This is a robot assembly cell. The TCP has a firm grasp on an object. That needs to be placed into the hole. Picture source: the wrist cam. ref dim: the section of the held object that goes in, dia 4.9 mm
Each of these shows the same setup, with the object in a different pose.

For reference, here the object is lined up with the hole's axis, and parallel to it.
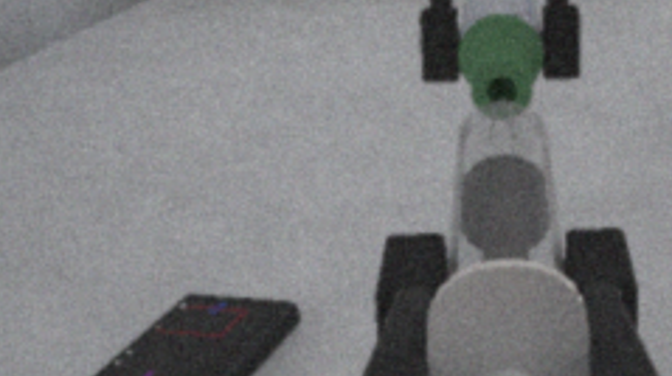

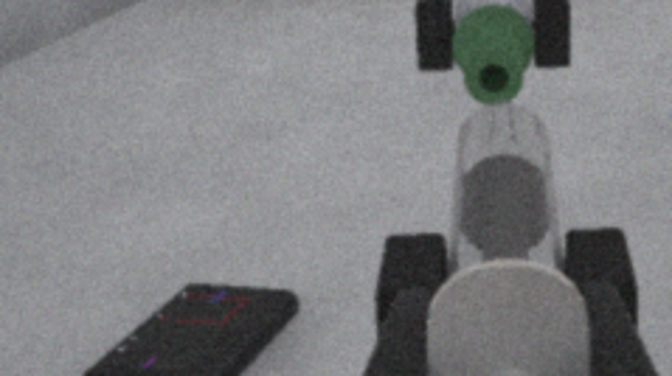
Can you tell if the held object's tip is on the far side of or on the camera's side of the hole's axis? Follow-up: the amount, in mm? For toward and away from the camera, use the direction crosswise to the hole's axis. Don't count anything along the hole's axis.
0.1 mm to the camera's side
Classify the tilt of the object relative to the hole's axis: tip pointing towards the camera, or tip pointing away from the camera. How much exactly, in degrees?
0°

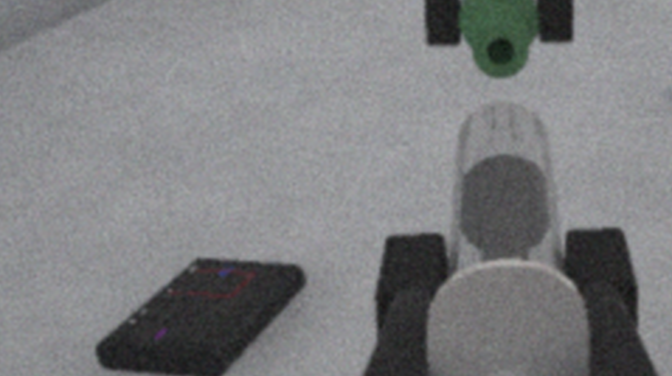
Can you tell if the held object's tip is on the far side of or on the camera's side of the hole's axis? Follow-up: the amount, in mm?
1.9 mm to the far side
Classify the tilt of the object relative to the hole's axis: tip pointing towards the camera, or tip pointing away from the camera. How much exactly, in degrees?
1° away
